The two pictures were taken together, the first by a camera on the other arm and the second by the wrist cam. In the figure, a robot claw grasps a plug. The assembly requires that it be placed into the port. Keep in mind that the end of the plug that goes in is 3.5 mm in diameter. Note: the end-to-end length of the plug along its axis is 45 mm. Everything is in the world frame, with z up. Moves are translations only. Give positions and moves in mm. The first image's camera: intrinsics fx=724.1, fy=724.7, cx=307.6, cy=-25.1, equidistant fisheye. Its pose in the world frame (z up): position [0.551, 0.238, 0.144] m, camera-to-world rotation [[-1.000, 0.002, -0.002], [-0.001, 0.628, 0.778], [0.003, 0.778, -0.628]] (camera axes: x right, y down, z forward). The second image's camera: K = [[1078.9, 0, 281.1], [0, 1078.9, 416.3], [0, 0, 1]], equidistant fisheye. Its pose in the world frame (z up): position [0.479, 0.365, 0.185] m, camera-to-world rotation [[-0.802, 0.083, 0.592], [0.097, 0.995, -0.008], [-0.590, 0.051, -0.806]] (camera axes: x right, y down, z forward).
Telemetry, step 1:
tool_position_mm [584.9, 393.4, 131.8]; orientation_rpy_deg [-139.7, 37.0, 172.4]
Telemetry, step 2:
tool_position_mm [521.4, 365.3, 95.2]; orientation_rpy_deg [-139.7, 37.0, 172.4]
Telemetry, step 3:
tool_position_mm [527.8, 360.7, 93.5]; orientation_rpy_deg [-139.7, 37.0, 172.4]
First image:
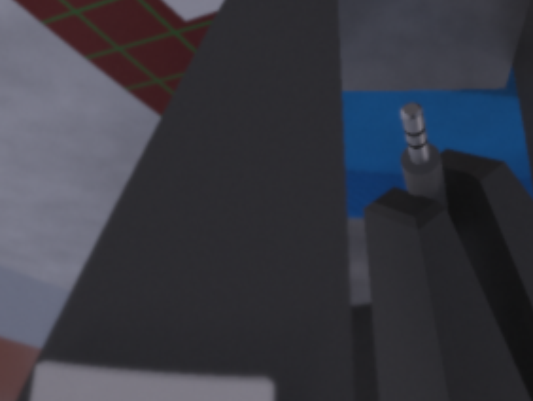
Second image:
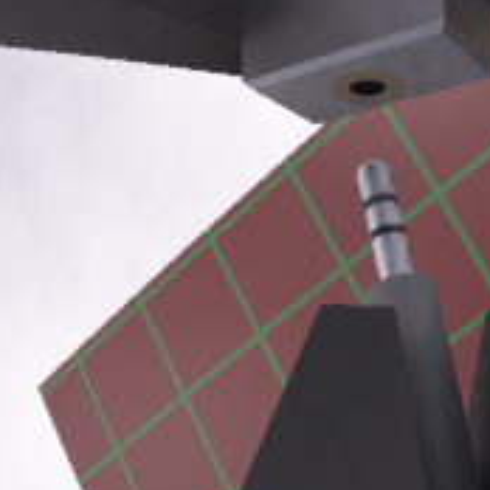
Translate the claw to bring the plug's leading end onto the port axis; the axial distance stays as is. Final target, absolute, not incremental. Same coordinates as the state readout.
[529.4, 361.1, 91.4]
